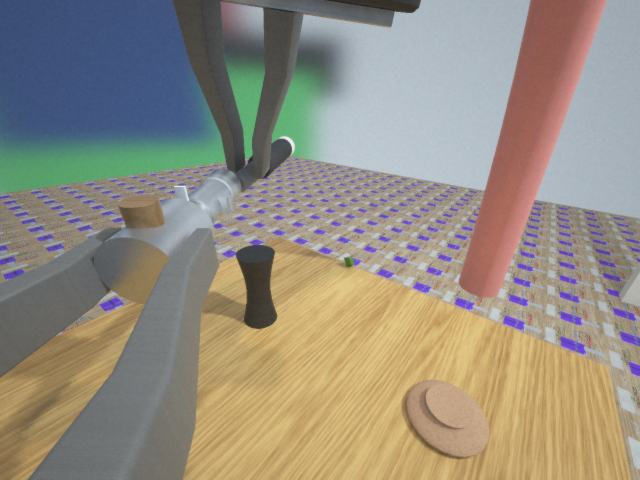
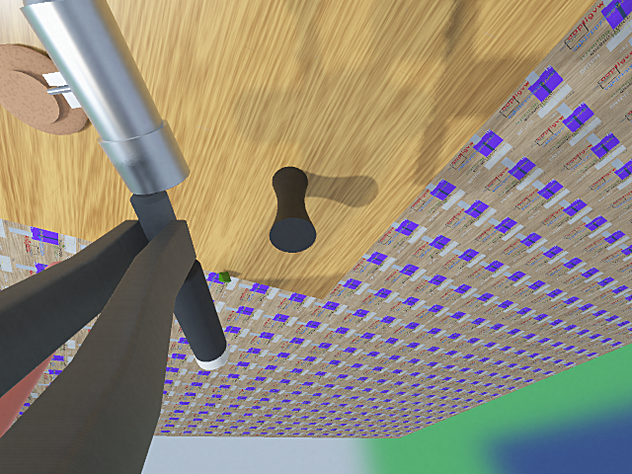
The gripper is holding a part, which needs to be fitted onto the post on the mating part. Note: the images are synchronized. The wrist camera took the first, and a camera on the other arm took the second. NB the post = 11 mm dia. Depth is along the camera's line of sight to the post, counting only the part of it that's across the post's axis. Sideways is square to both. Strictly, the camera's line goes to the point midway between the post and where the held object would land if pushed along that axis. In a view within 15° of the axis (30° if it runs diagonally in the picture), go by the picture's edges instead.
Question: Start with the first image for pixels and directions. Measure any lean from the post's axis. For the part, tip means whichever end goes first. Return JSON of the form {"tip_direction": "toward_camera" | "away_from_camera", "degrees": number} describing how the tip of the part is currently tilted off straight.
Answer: {"tip_direction": "away_from_camera", "degrees": 7}

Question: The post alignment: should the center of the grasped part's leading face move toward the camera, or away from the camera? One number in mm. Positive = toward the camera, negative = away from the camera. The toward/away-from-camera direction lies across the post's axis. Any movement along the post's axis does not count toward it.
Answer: 4

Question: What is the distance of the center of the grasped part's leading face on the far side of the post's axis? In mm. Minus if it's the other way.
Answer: 4

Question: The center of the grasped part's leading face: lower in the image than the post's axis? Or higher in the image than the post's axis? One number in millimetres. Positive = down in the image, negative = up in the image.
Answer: -4

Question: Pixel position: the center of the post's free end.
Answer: (237,183)

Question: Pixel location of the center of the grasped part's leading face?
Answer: (224,185)

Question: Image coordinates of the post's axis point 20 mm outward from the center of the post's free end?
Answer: (221,196)

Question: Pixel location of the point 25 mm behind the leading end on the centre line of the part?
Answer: (208,201)

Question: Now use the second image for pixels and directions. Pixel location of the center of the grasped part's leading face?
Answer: (160,180)

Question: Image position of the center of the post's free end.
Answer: (146,191)

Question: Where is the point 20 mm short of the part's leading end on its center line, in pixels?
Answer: (124,112)

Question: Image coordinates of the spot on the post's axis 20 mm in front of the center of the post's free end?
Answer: (120,126)

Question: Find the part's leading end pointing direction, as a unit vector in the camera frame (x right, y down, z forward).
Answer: [0.12, 0.75, 0.65]

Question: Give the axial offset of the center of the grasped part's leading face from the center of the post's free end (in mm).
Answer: 4

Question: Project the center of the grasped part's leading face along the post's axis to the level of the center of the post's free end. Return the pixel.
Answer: (165,191)

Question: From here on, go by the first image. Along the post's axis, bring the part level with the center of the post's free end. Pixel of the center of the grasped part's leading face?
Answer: (228,182)
